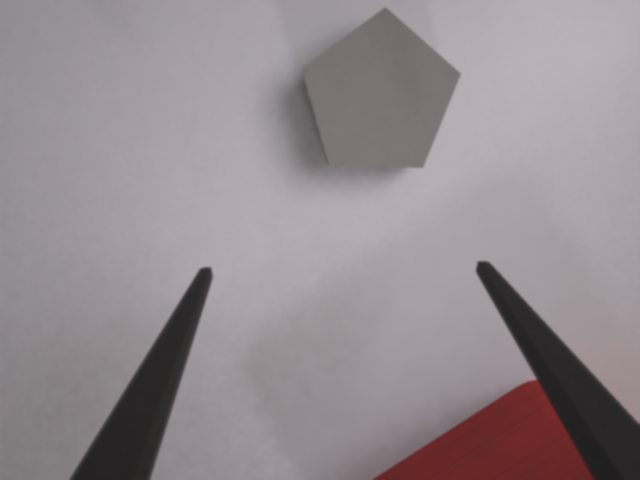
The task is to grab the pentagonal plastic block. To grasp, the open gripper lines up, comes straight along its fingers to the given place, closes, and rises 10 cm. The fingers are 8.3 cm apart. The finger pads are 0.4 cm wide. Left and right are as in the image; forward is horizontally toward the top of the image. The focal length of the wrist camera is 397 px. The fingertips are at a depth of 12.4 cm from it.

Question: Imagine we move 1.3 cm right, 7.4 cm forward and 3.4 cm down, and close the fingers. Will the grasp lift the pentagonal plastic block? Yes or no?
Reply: No

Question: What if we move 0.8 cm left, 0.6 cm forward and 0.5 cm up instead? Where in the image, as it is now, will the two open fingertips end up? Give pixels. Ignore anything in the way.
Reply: (181, 256) and (459, 250)

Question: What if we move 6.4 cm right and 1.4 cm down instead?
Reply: (405, 259) and (639, 254)

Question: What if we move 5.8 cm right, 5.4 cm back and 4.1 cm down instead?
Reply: (372, 360) and (557, 355)

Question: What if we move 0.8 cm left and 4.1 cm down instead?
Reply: (215, 243) and (416, 238)

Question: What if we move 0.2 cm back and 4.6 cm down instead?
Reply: (238, 244) and (432, 240)

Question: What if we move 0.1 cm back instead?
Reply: (212, 274) and (476, 268)

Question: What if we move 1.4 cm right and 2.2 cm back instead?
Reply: (257, 336) and (511, 329)

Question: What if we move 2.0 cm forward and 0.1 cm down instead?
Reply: (208, 207) and (481, 201)
